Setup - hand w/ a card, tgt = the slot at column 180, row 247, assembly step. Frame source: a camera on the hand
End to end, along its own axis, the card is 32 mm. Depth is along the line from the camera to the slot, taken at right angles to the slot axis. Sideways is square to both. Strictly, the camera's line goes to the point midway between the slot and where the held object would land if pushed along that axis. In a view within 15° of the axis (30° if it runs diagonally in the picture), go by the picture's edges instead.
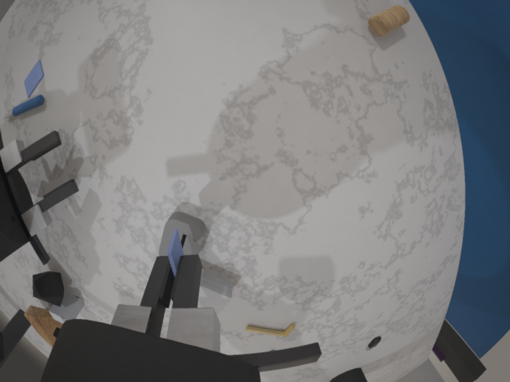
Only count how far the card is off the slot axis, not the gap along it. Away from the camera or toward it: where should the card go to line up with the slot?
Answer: Away from it

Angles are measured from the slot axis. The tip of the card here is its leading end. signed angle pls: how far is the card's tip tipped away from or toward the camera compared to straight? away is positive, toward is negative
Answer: +9°

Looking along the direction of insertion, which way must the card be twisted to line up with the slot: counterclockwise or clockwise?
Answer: clockwise

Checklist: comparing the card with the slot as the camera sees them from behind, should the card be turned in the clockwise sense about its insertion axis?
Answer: Yes

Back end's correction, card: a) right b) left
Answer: b

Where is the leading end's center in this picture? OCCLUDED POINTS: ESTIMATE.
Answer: (180, 245)

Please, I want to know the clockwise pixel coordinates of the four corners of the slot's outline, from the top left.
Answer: (183, 233), (186, 235), (179, 260), (175, 259)

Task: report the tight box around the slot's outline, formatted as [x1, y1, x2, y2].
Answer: [175, 233, 186, 260]

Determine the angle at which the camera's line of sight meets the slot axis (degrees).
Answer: 36 degrees

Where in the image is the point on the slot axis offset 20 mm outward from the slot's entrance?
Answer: (174, 263)

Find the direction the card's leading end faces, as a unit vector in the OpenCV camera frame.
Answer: [-0.24, -0.20, 0.95]

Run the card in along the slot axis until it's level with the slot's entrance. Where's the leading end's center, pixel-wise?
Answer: (184, 236)

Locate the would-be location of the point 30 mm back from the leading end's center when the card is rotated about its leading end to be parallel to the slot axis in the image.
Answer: (168, 274)
